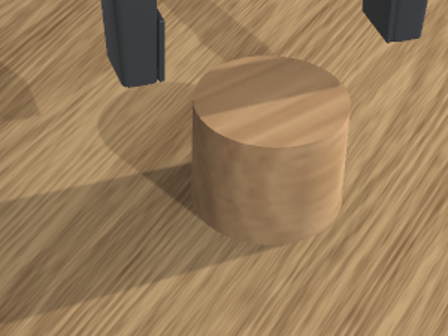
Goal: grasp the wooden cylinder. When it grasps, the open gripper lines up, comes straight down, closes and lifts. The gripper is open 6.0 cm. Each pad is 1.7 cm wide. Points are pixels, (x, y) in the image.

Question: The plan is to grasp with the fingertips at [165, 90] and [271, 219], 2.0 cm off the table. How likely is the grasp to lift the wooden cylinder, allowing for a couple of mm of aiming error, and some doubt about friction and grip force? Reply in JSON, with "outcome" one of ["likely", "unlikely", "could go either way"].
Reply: {"outcome": "could go either way"}
